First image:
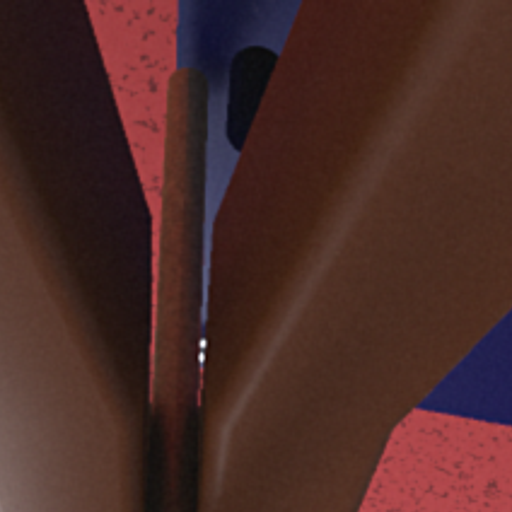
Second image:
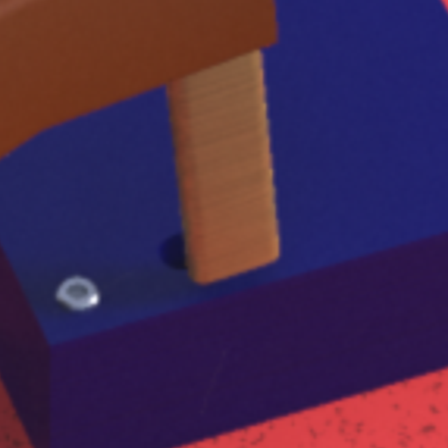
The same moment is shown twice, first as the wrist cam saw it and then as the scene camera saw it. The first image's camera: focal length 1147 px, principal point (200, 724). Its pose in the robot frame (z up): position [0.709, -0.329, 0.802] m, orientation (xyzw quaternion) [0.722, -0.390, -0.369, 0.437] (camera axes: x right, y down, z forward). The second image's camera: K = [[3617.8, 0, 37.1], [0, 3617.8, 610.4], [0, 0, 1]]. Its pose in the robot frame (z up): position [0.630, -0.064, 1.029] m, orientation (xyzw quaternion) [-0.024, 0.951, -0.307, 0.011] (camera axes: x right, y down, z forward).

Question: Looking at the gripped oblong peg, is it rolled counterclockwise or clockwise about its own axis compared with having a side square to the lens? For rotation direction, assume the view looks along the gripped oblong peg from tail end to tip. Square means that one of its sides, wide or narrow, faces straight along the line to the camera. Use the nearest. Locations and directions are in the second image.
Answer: counterclockwise

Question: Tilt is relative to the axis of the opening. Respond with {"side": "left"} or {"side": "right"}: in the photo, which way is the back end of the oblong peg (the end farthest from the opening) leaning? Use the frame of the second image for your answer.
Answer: {"side": "left"}

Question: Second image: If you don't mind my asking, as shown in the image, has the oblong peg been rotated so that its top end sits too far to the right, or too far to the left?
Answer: Its top end sits 7.1° too far to the left.

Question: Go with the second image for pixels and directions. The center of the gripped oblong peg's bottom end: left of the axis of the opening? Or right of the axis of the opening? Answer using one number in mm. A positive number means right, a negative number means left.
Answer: +3

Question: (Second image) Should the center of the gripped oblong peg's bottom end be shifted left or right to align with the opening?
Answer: left

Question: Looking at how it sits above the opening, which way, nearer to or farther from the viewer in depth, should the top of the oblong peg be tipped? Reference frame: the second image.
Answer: Toward the viewer

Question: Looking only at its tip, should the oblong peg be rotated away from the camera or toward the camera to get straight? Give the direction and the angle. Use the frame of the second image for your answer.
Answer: Away from the camera, 7.4°

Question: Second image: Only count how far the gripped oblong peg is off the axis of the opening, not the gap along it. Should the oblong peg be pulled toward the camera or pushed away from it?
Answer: pushed

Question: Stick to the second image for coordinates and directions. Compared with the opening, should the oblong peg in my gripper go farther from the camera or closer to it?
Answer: It should go farther from the camera.
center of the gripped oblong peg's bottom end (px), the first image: (186, 119)
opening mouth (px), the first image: (255, 104)
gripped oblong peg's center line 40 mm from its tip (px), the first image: (173, 448)
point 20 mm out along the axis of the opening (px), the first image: (217, 259)
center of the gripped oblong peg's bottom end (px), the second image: (233, 262)
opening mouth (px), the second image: (210, 243)
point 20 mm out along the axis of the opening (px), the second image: (215, 127)
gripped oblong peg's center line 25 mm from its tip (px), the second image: (215, 95)
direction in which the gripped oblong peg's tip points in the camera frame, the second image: [0.12, 0.69, 0.72]
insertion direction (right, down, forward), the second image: [0.01, 0.58, 0.81]
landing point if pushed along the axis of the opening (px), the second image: (232, 280)
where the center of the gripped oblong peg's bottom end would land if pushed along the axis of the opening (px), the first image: (193, 95)
